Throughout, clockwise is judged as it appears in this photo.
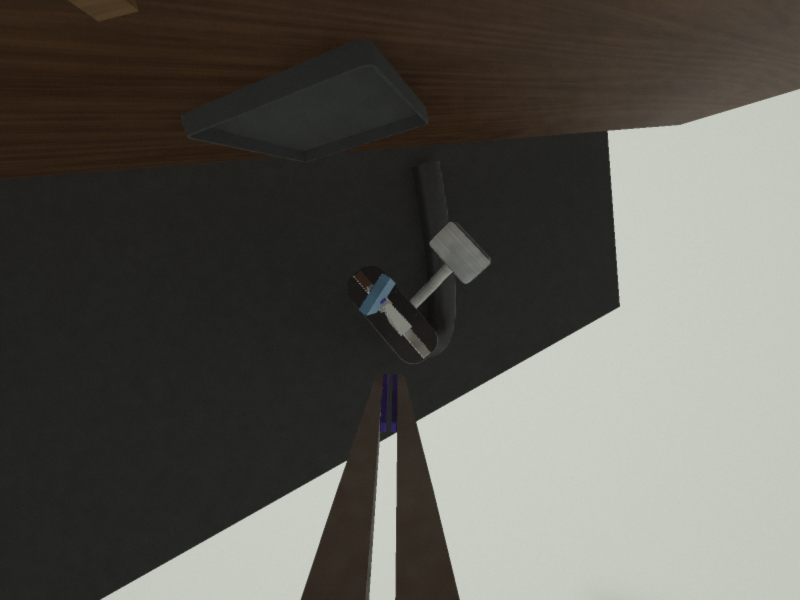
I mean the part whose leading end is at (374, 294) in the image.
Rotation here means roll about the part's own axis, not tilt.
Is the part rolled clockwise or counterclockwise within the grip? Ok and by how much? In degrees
16 degrees counterclockwise
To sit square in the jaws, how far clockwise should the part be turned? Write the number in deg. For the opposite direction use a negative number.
16
